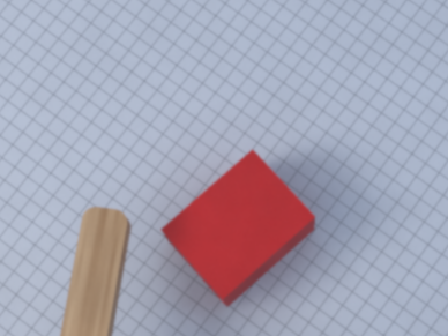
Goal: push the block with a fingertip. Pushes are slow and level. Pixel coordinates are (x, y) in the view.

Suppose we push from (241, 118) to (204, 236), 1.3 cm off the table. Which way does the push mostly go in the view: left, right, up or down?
down

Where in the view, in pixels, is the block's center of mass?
(239, 229)

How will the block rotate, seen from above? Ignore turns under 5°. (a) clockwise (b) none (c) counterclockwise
c
